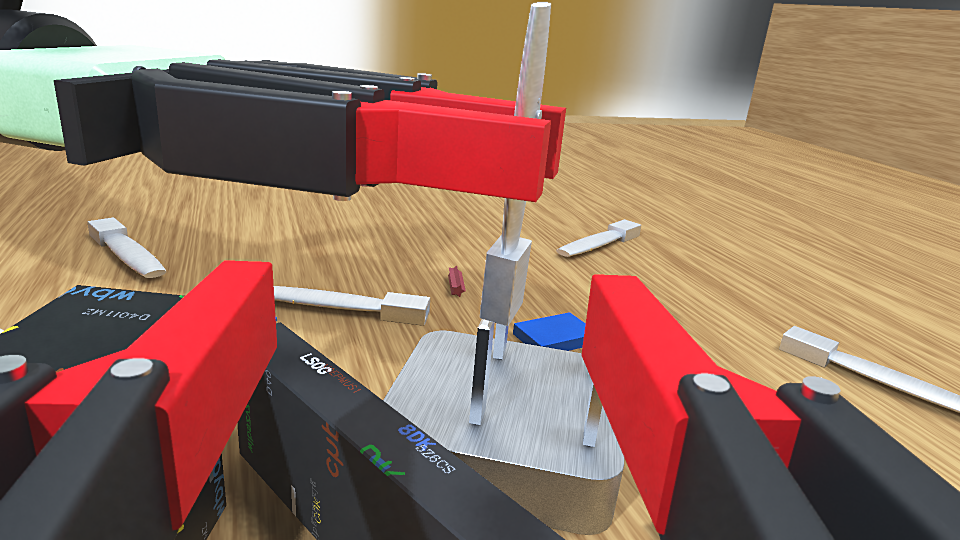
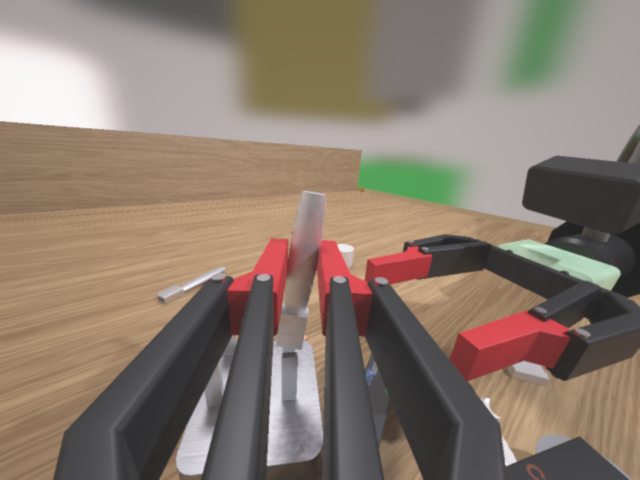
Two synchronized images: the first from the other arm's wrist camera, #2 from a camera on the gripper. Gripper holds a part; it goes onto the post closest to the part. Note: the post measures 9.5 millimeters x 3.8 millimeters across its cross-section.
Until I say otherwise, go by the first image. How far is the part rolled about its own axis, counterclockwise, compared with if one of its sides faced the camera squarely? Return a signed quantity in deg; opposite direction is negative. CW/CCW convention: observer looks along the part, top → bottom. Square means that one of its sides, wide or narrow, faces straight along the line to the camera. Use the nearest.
-15
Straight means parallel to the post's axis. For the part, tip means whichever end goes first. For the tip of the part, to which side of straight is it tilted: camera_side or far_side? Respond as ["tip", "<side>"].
["tip", "far_side"]
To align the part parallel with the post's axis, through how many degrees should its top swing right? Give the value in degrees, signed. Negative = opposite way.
-1
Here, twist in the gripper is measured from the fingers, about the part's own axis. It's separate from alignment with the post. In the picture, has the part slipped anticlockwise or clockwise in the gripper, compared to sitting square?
clockwise
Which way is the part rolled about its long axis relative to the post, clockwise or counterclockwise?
Clockwise
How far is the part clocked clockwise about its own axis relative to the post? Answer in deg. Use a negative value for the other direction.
9
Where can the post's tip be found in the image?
(486, 319)
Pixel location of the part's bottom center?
(501, 310)
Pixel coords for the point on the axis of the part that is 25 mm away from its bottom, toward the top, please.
(510, 238)
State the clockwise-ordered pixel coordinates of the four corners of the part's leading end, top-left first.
(495, 295), (523, 302), (508, 327), (478, 318)
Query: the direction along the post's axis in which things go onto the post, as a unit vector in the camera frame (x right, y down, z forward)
[-0.08, 0.92, 0.38]
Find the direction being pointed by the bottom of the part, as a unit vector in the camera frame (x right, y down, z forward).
[-0.09, 0.87, 0.49]
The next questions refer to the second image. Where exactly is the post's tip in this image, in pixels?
(289, 353)
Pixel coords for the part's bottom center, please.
(289, 342)
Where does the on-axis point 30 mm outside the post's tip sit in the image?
(290, 310)
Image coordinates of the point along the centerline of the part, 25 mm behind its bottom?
(295, 306)
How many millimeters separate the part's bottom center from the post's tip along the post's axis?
3.9 mm
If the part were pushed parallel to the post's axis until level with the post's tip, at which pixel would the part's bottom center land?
(289, 347)
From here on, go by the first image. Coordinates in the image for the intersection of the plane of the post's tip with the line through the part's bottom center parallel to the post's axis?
(500, 321)
